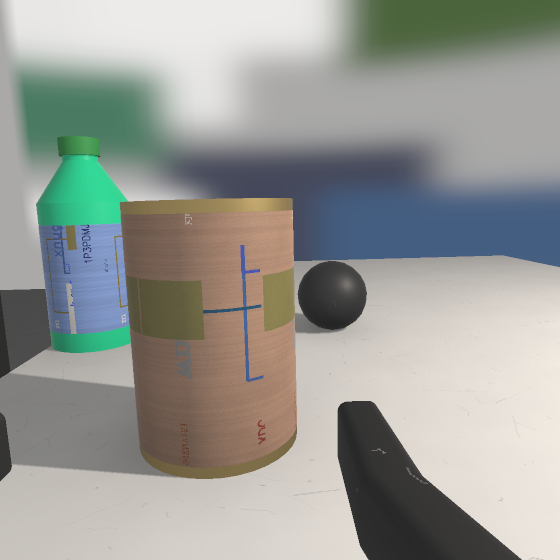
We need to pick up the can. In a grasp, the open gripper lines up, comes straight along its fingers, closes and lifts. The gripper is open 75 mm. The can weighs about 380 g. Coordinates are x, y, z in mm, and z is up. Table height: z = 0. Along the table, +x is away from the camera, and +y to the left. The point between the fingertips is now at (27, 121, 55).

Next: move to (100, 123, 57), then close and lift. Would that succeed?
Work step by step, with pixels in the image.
Open fingertips: (115, 340) and (308, 335)
Their height above the table: 57 mm
Way in: clear.
The fingers overlap it by 5 mm from their tips.
They only catch its edge, so the first finger pushes it aside.
Answer: No.

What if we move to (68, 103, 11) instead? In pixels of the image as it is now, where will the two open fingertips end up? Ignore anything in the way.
(151, 499) and (376, 493)

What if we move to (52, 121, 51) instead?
(62, 411) and (326, 404)
